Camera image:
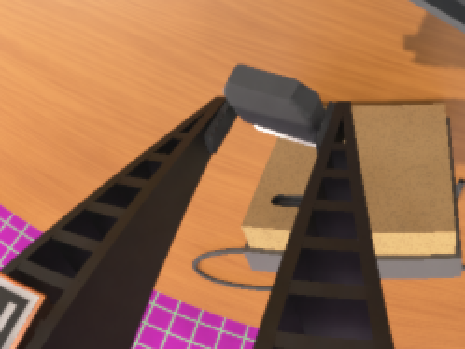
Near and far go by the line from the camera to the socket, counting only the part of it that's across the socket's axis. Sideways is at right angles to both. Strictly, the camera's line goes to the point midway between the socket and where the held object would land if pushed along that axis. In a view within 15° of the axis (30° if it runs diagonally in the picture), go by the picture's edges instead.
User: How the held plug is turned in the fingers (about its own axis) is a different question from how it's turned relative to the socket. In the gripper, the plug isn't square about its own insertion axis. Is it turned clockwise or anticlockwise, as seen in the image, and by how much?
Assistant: clockwise, 15°

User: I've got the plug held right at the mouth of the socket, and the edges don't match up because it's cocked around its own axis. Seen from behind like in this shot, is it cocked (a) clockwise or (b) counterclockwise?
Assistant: a

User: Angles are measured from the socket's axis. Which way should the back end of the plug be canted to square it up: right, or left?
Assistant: It should be canted right.

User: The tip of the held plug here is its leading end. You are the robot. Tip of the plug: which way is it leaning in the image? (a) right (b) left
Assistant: a

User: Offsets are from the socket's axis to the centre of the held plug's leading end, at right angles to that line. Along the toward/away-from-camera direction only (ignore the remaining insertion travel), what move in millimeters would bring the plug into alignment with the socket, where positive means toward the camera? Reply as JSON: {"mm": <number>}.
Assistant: {"mm": 5.0}

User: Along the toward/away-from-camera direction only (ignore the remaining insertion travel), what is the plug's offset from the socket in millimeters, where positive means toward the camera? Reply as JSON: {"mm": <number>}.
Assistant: {"mm": -5.0}

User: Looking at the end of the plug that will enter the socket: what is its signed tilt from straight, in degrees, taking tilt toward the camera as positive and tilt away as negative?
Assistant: -23°
